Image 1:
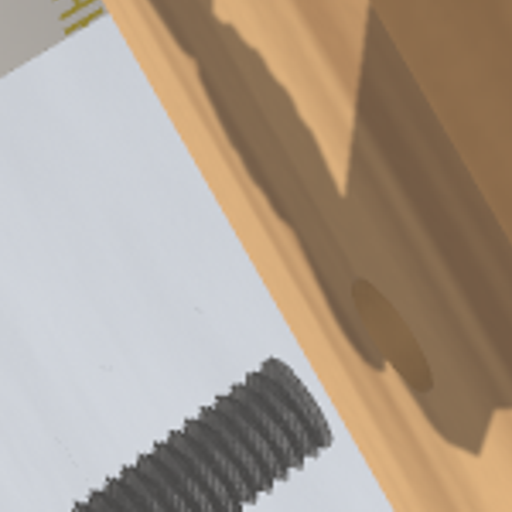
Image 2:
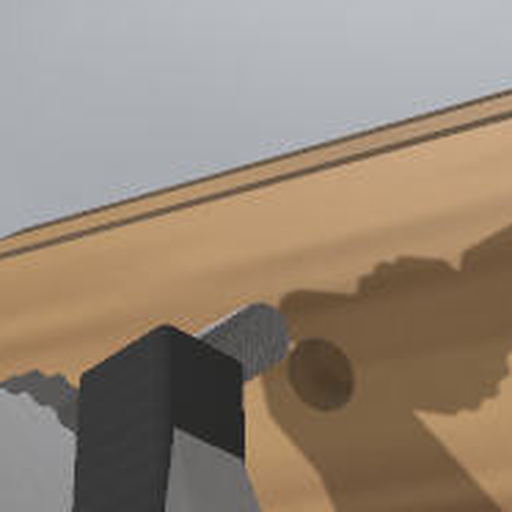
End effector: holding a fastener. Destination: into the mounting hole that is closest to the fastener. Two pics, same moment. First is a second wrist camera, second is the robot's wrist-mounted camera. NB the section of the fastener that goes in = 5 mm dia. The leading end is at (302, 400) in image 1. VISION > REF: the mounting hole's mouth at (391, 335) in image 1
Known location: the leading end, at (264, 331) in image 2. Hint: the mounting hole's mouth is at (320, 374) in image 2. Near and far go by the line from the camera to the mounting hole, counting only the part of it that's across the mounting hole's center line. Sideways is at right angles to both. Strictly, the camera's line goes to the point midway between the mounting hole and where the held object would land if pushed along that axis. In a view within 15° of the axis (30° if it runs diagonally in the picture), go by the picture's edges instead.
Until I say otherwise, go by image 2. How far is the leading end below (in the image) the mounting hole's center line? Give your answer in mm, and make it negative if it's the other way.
-5.1
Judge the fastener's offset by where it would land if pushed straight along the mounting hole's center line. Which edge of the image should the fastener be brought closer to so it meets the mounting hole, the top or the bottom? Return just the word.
bottom
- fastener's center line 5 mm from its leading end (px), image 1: (216, 464)
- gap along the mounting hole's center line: 3.8 mm
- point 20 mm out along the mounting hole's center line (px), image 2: (191, 471)
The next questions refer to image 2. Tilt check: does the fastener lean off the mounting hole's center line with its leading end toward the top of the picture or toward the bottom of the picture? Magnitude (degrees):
down, 1 degree
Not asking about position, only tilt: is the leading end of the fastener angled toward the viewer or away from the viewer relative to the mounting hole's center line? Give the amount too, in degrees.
toward, 2 degrees
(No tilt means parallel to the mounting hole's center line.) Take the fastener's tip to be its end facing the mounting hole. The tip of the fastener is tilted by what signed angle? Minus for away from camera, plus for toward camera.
+2°
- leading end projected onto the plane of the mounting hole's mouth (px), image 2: (287, 316)
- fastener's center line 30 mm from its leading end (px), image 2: (24, 479)
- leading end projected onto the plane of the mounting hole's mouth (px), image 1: (367, 354)
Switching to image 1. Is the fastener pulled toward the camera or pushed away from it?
pushed
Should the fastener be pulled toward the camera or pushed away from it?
pulled
